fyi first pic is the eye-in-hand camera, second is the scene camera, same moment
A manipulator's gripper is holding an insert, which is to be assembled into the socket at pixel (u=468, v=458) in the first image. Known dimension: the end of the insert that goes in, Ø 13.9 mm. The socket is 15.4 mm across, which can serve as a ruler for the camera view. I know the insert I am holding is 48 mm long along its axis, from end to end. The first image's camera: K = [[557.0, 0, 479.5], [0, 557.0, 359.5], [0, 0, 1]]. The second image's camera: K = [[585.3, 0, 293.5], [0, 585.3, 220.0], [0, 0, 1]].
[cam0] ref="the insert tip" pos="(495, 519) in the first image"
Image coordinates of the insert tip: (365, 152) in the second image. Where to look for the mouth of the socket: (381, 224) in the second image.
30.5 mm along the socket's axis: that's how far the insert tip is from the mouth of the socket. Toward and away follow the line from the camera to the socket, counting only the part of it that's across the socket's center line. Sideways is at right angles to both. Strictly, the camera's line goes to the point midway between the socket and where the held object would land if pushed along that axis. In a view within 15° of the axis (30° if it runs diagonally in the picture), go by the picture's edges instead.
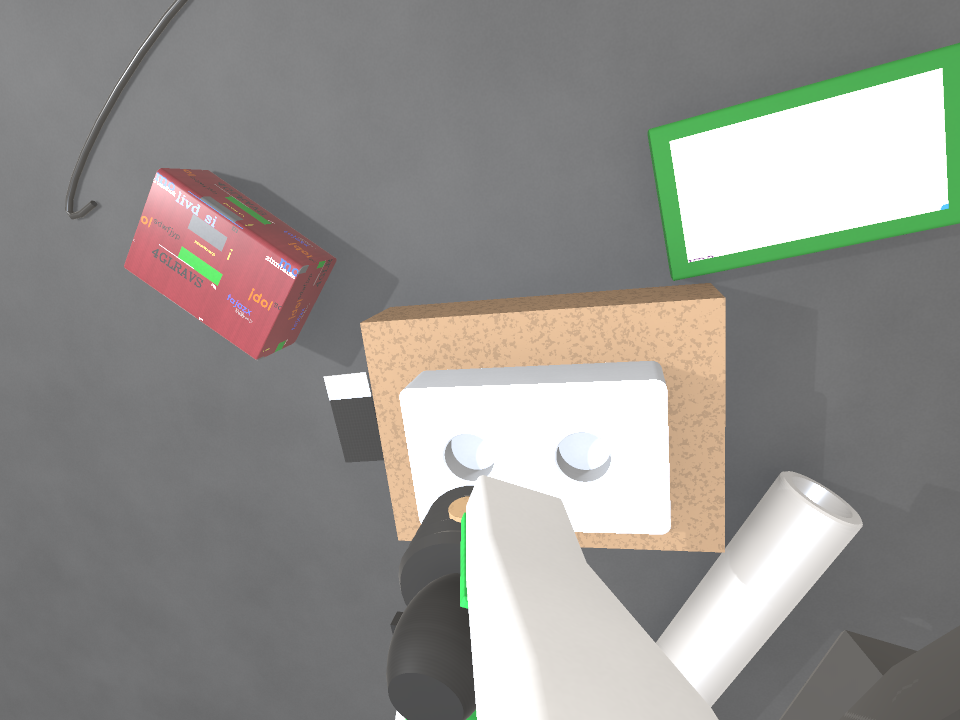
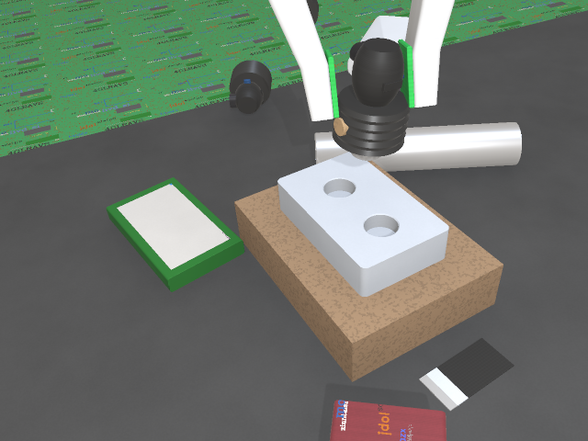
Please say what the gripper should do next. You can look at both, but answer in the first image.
Tilt the insert's tail end 6.3 deg toward the camera, pivoting on its tip. Move the insert 13 mm left and 6 mm away from the camera. Then guide it straight in.
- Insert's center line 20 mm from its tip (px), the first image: (472, 579)
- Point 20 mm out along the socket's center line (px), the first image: (450, 492)
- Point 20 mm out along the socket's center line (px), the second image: (382, 189)
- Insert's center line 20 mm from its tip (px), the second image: (371, 110)
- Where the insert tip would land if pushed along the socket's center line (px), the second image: (364, 207)
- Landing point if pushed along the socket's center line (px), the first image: (516, 462)
